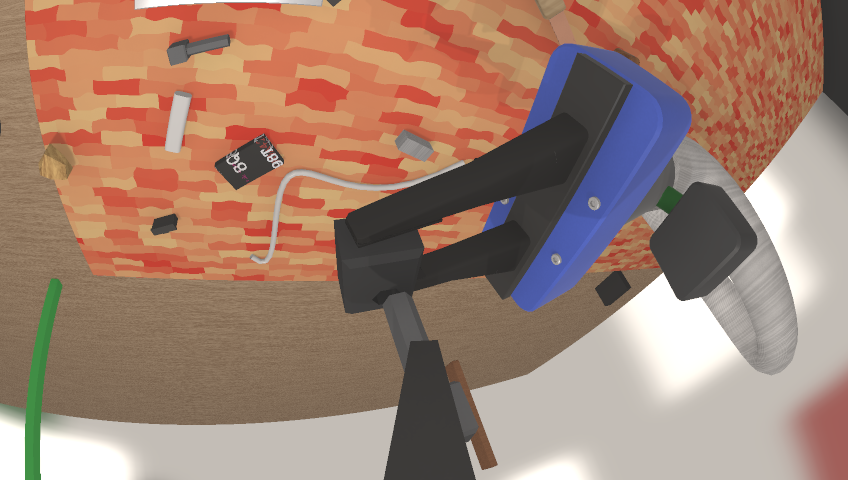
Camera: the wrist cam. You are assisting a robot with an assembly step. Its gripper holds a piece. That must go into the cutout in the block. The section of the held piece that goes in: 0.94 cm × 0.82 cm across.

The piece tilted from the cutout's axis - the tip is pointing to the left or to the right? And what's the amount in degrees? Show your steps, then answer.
Tip at (397, 301)
10 mm back along its center line: (407, 328)
If it were straight, that would be at (406, 330)
The difference has a component of 0.9 px to the right
At about 3.49 px/mm, that's 0.9 / 3.49 = 0.3 mm
Its tail end leans asin(0.3 / 10) = 2° that way, so its tip points to the left
=> left, 2°

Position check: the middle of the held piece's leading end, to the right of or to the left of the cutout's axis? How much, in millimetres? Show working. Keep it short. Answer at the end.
Tip at (397, 301), cutout at (387, 296)
Gap along the axis ≈ 2.7 mm
Pushed straight in, it lands at (395, 293)
Its miss has a component of 8.5 px to the right
Scale that way ≈ 3.27 px/mm
Offset = 8.5 / 3.27 = 2.6 mm
=> right, 2.6 mm

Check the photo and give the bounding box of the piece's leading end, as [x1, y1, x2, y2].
[383, 292, 411, 309]

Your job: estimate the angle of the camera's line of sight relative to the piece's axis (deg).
57°
